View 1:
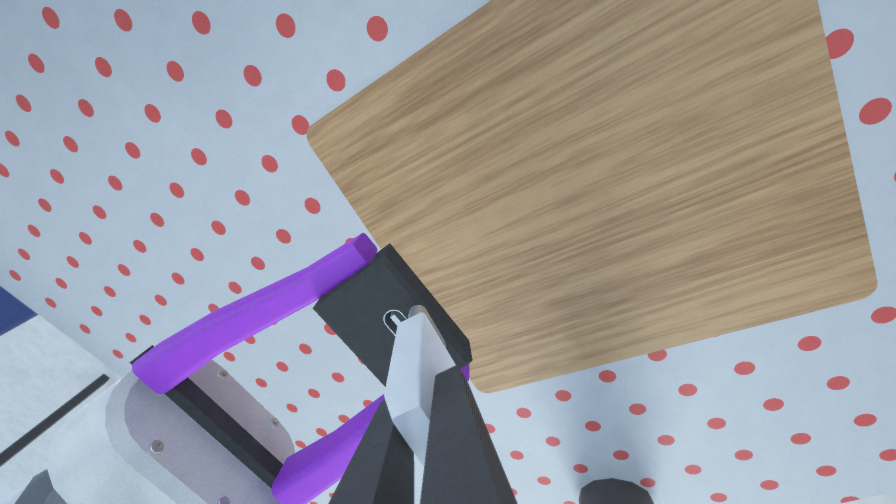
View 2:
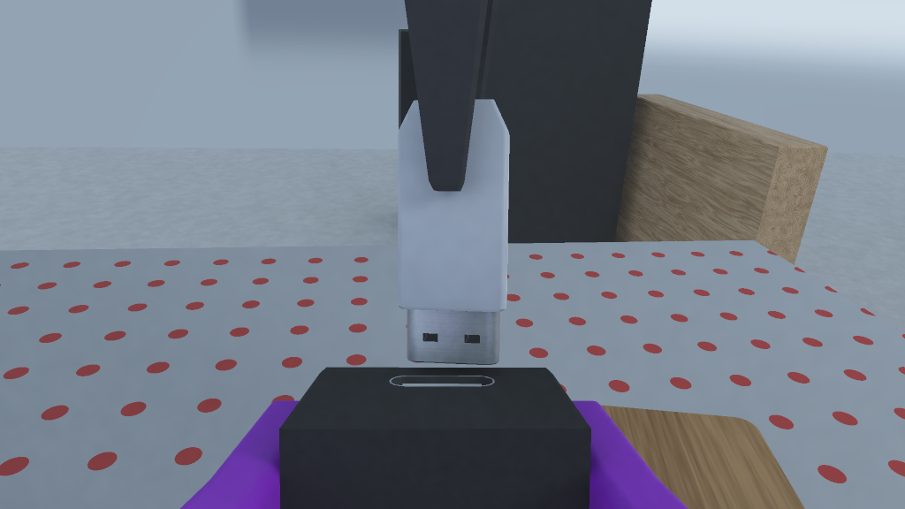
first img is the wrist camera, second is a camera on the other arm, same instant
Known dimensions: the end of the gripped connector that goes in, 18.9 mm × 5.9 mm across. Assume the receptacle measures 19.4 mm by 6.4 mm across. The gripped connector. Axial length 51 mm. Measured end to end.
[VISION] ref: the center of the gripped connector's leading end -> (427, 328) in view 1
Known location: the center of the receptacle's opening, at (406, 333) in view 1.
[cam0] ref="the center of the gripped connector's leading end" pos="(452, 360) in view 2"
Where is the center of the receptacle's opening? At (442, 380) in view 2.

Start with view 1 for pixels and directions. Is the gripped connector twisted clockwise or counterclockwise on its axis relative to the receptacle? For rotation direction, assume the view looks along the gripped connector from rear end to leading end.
Clockwise
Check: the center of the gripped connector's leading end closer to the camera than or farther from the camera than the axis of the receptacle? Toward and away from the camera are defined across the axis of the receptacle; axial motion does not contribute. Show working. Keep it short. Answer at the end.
View 1: leading end at (427, 328), receptacle at (406, 333)
View 2: leading end at (452, 360), receptacle at (442, 380)
Let g be the gap along the axis, d the offset away from view 1's camera, and s the offset to the right in view 1
s ≈ 7.0 mm
In view 1 it looks -2.4 mm out along the axis: 0.47 g + 0.88 d - 0.05 s = -2.4
In view 2 it looks 4.1 mm out along the axis: 0.96 g - 0.19 d + 0.21 s = 4.1
Solving: g = 2.1 mm, d = -3.4 mm
Final answer: Closer
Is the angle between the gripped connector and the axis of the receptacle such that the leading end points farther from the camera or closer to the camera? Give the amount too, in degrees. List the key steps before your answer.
If it were straight, the gripped connector would be seen about 27° from end-on
It's seen about 27° from end-on
Its rear end leans 27 - 27 = 0°
Final answer: 0 degrees
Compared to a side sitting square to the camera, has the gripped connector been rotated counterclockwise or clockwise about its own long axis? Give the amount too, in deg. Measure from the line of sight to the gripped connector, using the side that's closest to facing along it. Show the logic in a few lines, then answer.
Across its leading end, its midline runs from (419, 332) to (435, 324)
Square to the camera, that would run from (418, 328) to (436, 328)
So it's rolled about 31° counterclockwise
Final answer: Counterclockwise, 31 degrees
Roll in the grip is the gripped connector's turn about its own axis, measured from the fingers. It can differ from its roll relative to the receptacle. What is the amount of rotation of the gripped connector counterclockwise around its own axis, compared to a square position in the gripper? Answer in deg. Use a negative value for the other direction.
0
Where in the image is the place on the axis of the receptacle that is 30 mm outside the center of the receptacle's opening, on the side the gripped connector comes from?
(398, 386)
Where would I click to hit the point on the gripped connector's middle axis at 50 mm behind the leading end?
(423, 435)
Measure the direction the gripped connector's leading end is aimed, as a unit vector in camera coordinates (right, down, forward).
[-0.04, -0.29, 0.96]
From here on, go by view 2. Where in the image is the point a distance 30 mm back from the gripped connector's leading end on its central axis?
(454, 211)
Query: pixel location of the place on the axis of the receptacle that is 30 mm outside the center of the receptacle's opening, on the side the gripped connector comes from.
(443, 222)
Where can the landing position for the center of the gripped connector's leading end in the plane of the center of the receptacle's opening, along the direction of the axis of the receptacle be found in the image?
(452, 370)
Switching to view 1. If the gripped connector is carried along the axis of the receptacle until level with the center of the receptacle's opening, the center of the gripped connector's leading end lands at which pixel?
(427, 325)
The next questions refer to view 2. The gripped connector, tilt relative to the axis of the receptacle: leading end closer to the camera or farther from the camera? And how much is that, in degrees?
0 degrees
